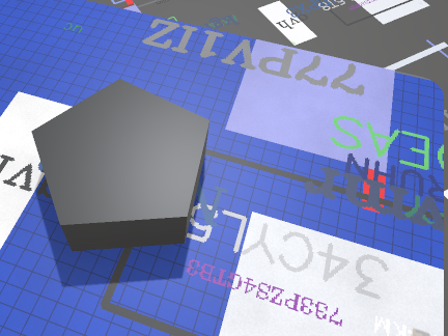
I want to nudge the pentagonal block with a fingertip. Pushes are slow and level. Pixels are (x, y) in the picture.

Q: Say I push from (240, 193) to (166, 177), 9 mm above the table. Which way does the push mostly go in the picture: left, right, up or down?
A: left

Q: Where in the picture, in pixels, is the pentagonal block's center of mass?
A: (124, 165)

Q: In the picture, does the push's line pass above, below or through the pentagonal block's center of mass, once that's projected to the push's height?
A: Through it

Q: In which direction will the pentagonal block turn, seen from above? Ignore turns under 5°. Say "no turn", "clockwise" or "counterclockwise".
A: no turn
